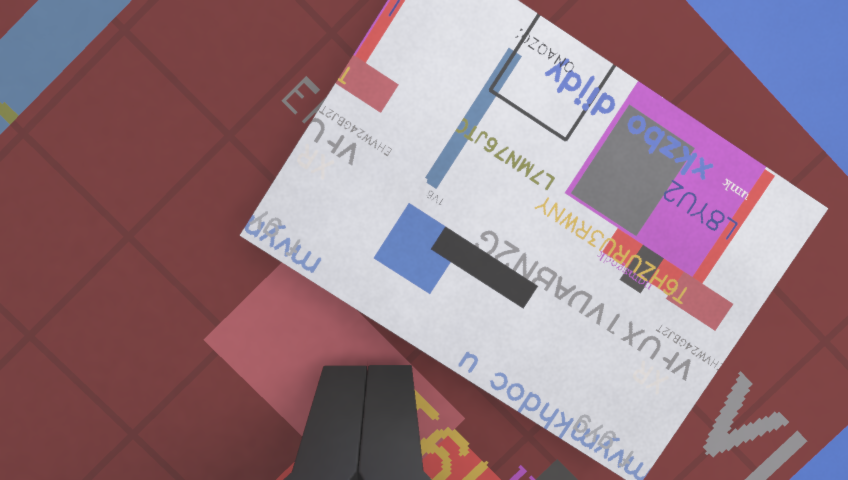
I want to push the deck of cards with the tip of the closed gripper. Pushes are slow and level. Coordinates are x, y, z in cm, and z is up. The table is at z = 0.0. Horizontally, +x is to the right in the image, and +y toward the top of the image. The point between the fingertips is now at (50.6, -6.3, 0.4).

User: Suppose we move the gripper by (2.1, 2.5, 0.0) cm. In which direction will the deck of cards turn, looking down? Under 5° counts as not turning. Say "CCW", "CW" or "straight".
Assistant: straight

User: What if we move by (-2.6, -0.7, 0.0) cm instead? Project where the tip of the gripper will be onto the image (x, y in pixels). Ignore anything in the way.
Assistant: (249, 427)

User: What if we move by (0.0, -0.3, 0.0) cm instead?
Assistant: (369, 411)
